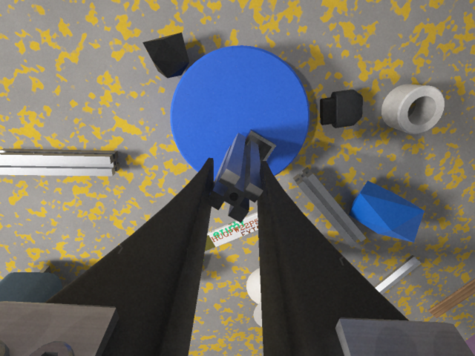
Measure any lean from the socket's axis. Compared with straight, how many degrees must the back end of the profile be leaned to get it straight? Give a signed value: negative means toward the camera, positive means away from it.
+6°

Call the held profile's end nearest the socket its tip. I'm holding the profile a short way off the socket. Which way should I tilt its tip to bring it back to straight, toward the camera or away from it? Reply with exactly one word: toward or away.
toward

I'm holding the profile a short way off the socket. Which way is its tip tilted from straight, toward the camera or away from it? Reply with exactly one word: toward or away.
away

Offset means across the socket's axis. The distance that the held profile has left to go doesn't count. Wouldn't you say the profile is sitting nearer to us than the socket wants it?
Yes

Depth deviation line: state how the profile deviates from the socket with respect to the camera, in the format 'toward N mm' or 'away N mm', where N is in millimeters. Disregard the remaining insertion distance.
toward 5.4 mm

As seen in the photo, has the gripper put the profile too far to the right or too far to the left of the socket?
It has put it too far to the left.

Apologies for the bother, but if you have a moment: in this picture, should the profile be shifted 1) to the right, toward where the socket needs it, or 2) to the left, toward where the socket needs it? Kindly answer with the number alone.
1

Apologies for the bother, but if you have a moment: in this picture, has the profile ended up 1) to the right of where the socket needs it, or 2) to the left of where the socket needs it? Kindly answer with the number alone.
2

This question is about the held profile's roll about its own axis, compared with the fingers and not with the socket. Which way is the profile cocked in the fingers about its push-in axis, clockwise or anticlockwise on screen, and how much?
clockwise, 28°

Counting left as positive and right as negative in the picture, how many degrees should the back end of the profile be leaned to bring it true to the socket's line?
-4°

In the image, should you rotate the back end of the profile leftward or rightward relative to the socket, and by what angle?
Rightward, 4°

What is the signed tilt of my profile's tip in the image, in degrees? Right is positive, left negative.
4°
